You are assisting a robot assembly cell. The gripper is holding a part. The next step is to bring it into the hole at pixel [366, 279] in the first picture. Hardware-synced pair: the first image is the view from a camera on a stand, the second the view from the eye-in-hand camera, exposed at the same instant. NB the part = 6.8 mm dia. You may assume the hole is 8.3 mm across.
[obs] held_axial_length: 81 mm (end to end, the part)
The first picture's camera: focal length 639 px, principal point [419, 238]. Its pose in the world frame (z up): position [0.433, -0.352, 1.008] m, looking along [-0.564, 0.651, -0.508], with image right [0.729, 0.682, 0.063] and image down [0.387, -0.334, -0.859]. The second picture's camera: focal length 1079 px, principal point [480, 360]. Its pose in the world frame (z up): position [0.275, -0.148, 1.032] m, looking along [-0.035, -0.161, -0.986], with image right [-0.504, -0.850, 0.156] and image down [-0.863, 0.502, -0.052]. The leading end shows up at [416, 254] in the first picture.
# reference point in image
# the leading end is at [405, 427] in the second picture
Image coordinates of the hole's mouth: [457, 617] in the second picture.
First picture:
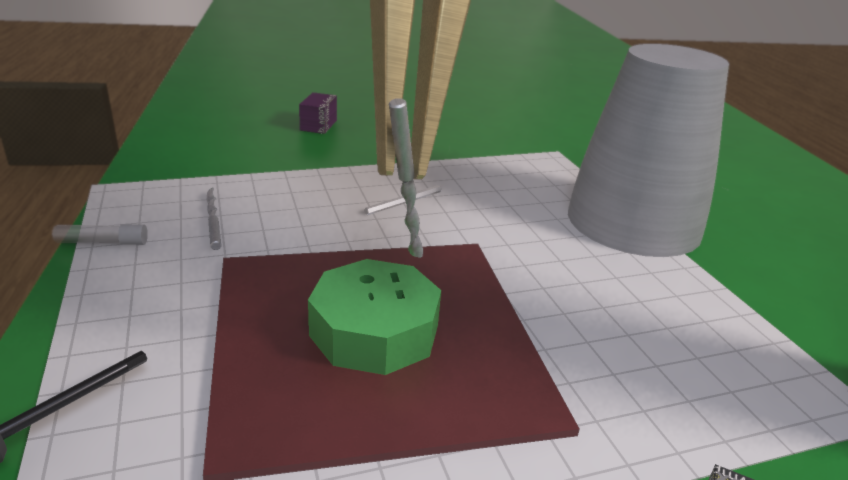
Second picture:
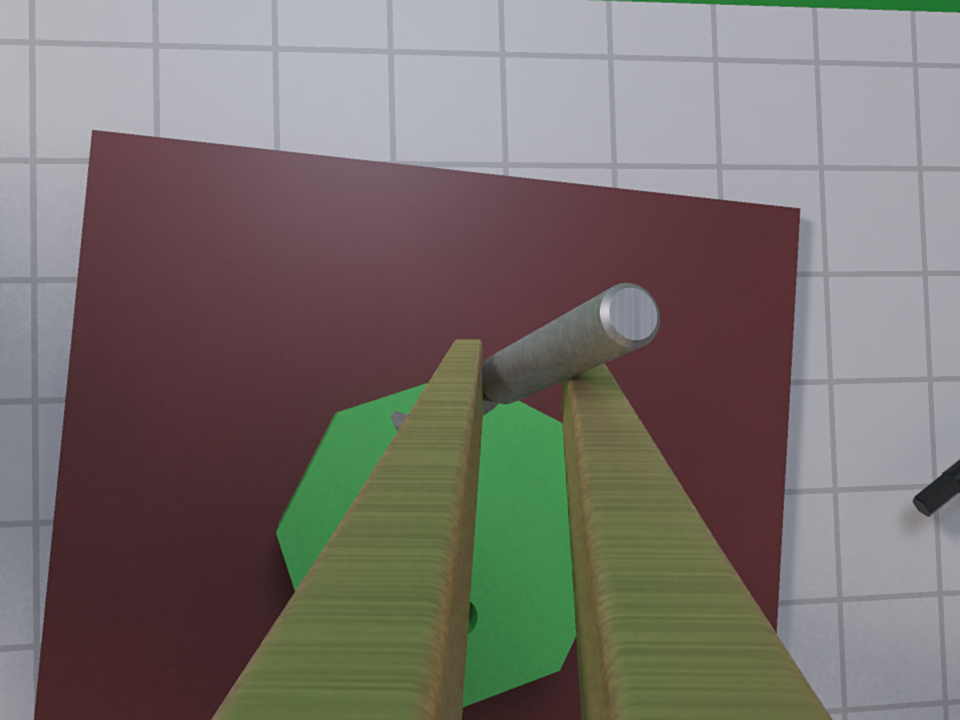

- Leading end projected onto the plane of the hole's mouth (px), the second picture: [389, 425]
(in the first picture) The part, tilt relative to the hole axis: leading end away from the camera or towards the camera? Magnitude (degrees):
Away, 11.5 deg
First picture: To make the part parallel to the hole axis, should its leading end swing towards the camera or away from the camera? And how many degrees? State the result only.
Towards, 11.5 deg
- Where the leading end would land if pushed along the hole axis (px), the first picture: [411, 319]
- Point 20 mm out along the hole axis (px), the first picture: [367, 247]
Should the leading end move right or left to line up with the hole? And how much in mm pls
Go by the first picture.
Left, 24 mm
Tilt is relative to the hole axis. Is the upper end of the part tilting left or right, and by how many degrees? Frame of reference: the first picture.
Left, 8.7 degrees
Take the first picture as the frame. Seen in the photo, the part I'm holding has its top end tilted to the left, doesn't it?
Yes
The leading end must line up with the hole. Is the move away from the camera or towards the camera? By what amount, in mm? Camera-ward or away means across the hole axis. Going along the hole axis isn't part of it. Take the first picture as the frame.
Away, 34 mm
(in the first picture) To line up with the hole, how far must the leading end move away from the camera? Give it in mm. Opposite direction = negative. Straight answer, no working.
34
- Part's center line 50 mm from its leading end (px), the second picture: [517, 371]
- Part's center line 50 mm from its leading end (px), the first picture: [405, 167]
